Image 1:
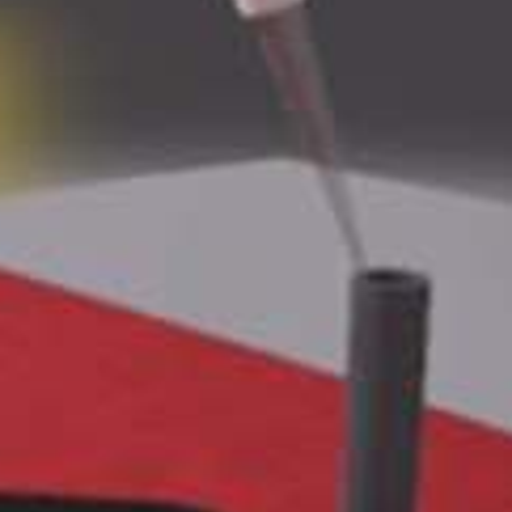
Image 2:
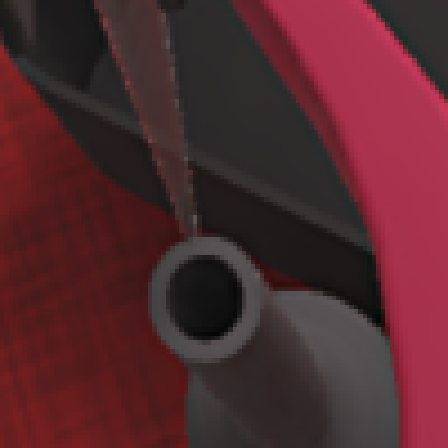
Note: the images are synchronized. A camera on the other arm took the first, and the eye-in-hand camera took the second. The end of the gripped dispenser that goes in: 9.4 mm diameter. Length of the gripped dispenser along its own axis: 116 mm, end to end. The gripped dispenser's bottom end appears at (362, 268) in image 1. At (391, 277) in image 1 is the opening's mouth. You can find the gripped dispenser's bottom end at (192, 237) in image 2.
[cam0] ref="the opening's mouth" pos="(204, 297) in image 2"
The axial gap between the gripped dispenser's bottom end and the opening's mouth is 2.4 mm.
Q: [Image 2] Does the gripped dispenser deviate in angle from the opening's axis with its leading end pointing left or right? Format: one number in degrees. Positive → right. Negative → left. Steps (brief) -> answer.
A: Leading end at (192, 237)
30 mm back along its center line: (152, 85)
If it were straight, that would be at (136, 162)
The difference has a component of 16.5 px right
At about 7.57 px/mm, that's 16.5 / 7.57 = 2.2 mm
Its top leans asin(2.2 / 30) = 4° that way, so its leading end points left
Final answer: -4
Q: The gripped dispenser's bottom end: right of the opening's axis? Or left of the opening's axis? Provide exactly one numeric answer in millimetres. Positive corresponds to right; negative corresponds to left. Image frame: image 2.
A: -0.6
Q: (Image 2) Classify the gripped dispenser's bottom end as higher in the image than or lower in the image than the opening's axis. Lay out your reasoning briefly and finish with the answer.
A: Leading end at (192, 237), opening at (204, 297)
Gap along the axis ≈ 2.4 mm
Pushed straight in, it lands at (196, 243)
Its miss has a component of 55.0 px up in the image
Scale that way ≈ 7.75 px/mm
Offset = 55.0 / 7.75 = 7.1 mm
Final answer: higher
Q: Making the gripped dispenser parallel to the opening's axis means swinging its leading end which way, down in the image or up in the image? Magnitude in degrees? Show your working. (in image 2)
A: Leading end at (192, 237)
30 mm back along its center line: (152, 85)
If it were straight, that would be at (136, 162)
The difference has a component of 80.3 px up in the image
At about 7.84 px/mm, that's 80.3 / 7.84 = 10.2 mm
Its top leans asin(10.2 / 30) = 20° that way, so its leading end points down in the image
Final answer: up, 20°
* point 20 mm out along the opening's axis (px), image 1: (396, 174)
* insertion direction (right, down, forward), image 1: [0.01, 0.94, 0.34]
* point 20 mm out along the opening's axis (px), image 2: (169, 252)
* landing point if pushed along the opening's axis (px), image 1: (361, 280)
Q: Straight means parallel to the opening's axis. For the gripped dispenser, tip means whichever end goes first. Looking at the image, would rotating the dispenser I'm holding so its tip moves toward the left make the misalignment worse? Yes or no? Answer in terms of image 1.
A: No
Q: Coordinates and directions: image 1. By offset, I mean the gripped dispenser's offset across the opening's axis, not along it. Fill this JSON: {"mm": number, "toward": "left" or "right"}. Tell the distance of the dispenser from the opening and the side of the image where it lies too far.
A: {"mm": 5.7, "toward": "left"}
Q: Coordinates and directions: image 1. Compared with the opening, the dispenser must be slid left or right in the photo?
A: Right
